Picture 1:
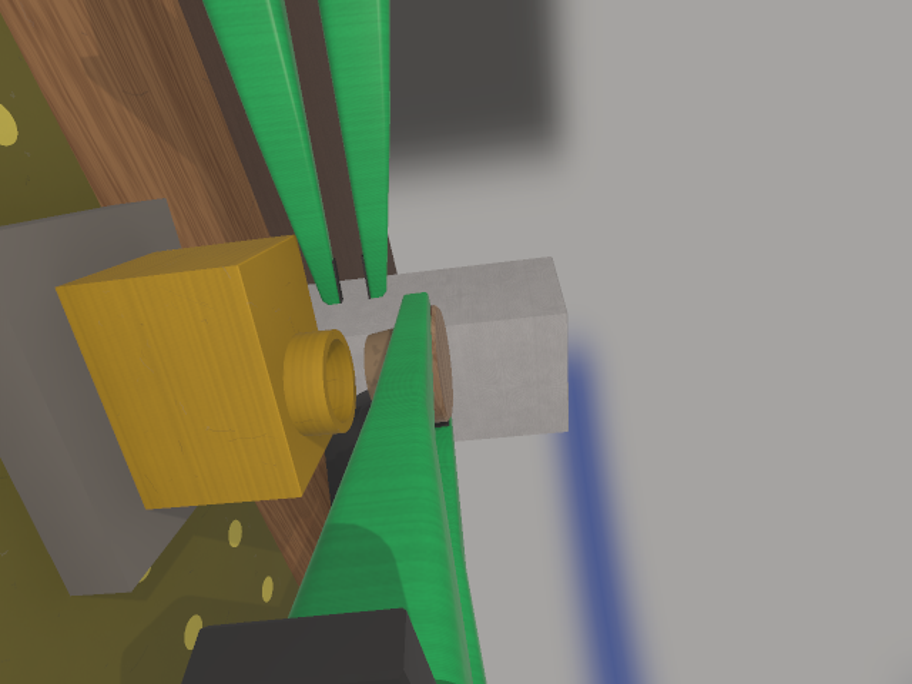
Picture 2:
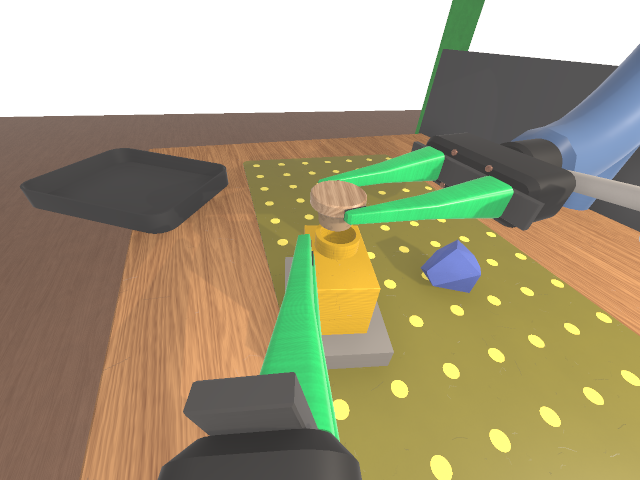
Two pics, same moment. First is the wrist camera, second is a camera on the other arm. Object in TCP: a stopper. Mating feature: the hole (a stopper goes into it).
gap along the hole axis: 10.7 mm

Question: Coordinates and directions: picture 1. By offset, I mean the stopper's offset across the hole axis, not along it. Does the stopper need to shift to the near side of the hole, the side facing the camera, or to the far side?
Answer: near

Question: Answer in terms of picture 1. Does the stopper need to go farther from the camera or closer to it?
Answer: Closer to the camera, by 2.8 mm.

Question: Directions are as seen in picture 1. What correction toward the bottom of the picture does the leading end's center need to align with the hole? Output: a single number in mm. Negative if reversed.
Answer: 2.3

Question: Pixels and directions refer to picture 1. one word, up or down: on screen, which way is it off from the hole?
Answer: up
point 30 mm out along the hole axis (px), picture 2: x=343, y=197
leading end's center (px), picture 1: x=374, y=370
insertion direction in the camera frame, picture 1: [-0.99, 0.10, 0.09]
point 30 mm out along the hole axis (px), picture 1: x=431, y=371
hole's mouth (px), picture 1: x=340, y=380
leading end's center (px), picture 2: x=335, y=221
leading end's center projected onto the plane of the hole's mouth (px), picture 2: x=333, y=233
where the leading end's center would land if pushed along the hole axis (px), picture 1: x=342, y=373
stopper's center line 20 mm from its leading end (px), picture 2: x=338, y=197
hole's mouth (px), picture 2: x=338, y=232

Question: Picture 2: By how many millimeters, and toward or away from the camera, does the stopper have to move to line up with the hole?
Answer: 1.8 mm away from the camera.

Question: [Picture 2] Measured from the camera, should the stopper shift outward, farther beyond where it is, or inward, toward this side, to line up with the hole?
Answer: Outward
